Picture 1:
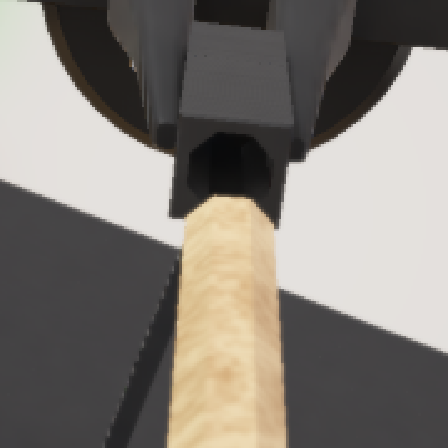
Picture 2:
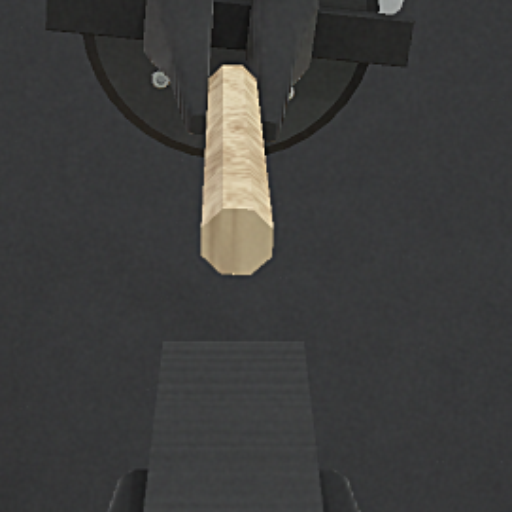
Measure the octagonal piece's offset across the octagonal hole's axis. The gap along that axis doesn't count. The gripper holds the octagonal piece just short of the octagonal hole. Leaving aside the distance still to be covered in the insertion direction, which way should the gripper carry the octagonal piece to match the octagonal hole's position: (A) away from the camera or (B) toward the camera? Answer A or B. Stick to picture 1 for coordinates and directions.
A
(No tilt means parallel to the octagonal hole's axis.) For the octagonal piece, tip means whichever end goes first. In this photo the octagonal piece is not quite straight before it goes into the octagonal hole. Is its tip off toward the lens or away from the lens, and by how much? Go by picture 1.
Toward the lens, 3°
